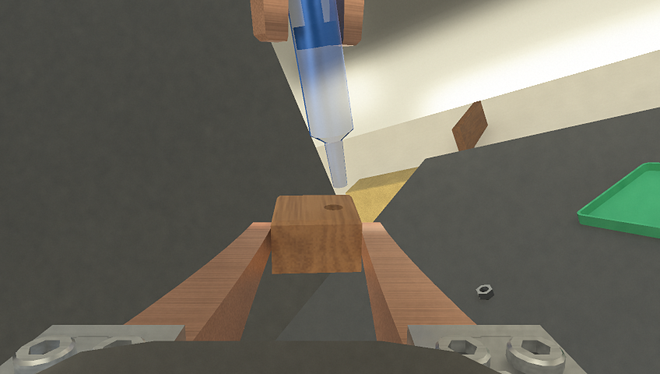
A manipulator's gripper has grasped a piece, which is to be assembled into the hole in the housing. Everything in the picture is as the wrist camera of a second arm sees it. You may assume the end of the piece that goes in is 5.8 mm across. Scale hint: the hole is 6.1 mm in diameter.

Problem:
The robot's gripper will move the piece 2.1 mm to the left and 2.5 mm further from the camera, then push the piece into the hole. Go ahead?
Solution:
Not yet. That move goes the wrong way. Swing the piece's back end 9° to the right and 7° further from the camera, pivoting on its tip. Shift the piece 2.1 mm to the left and 2.5 mm nearer to the camera. Then push it straight in.

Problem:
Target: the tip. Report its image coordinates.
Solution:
(340, 185)

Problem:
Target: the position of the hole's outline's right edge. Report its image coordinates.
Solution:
(343, 207)

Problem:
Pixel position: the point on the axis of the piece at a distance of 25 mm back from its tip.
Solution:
(328, 109)

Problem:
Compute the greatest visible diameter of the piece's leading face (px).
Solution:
14

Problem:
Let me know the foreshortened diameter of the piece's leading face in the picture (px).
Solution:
5

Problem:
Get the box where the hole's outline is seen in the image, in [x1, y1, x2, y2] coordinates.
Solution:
[324, 204, 343, 210]

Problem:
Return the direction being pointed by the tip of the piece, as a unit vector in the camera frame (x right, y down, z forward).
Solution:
[0.16, 0.92, 0.36]

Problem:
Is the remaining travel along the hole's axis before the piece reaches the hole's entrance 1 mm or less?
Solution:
no

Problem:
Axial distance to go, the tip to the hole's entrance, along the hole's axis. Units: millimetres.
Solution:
6.7 mm

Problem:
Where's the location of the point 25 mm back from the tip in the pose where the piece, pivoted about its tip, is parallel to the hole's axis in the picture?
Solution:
(341, 107)

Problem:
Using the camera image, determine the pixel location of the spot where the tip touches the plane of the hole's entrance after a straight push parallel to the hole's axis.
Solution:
(340, 205)
